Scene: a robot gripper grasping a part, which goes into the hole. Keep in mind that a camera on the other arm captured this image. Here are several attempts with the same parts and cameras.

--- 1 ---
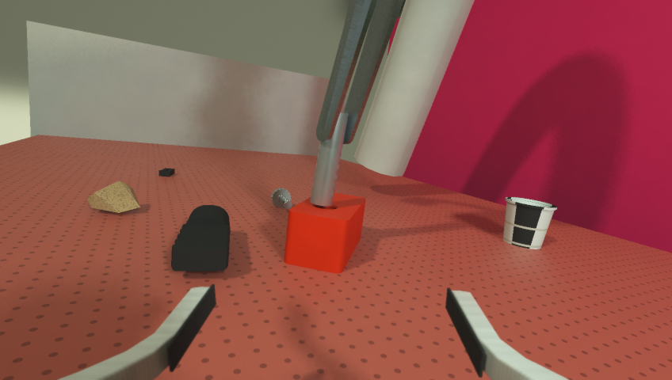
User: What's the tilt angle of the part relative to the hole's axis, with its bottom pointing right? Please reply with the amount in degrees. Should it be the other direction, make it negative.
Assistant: -3.4
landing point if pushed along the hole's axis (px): (320, 206)

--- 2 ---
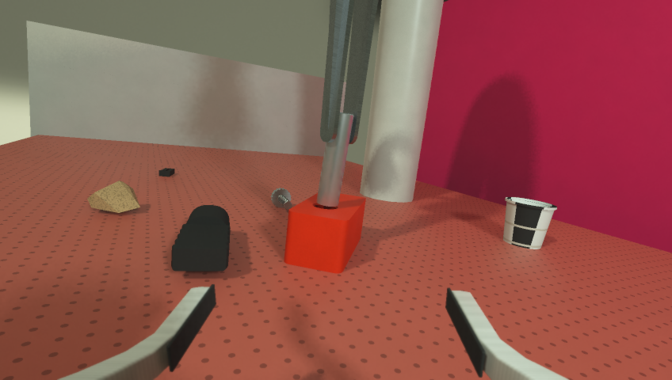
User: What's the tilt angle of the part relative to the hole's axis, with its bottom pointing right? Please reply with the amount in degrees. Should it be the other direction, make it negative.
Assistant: -2.8
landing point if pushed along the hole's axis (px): (326, 206)

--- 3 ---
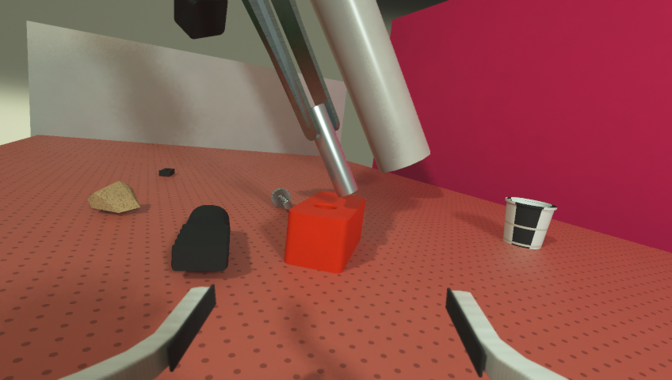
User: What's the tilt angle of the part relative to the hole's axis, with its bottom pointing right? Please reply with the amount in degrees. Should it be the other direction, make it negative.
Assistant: 28.9
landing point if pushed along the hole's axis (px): (346, 208)

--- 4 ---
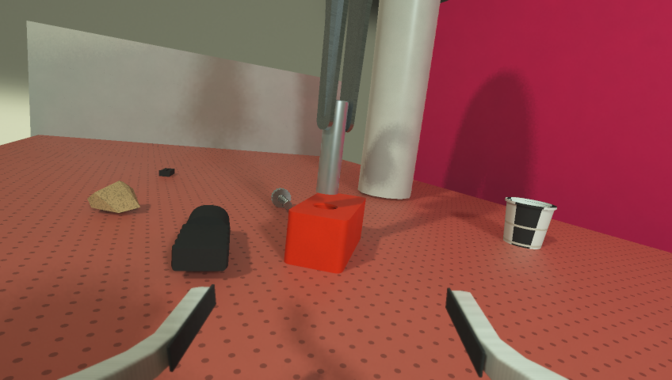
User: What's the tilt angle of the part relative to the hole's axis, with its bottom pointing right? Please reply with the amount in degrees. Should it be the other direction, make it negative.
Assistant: 0.0
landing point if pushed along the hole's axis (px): (325, 206)

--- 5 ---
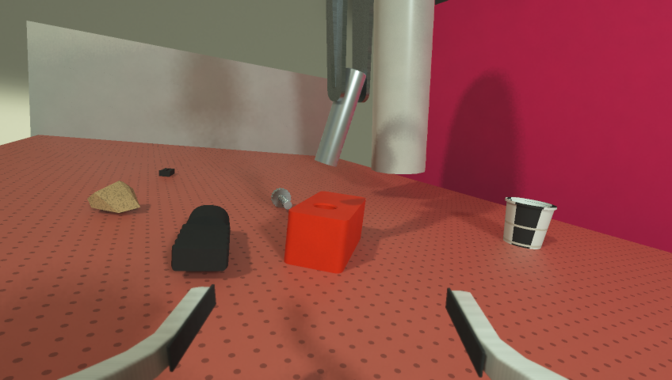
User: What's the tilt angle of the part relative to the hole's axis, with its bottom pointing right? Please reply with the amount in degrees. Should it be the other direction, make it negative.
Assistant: -11.6
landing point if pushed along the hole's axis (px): (320, 207)

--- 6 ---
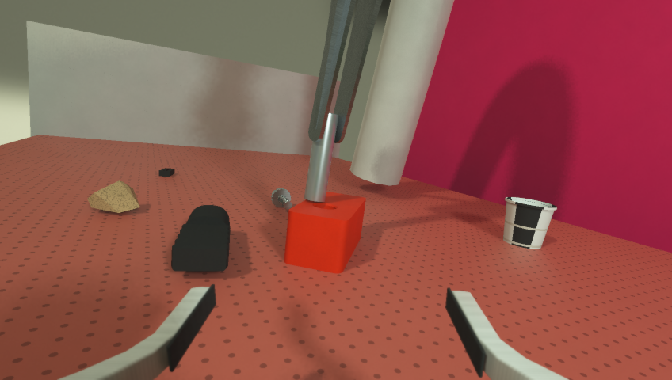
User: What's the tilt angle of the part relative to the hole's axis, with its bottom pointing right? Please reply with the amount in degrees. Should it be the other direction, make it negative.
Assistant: -2.6
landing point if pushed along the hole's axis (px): (314, 201)

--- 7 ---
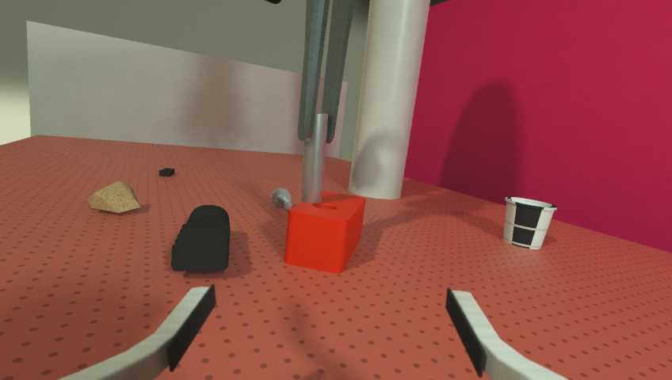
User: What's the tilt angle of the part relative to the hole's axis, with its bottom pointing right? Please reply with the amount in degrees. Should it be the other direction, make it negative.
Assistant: 2.5
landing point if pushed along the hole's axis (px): (311, 201)

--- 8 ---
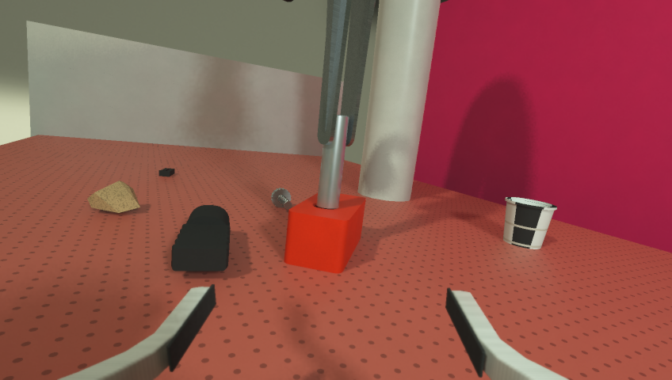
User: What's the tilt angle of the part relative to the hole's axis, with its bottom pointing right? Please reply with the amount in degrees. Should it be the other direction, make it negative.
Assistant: 0.2
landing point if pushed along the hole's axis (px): (327, 206)
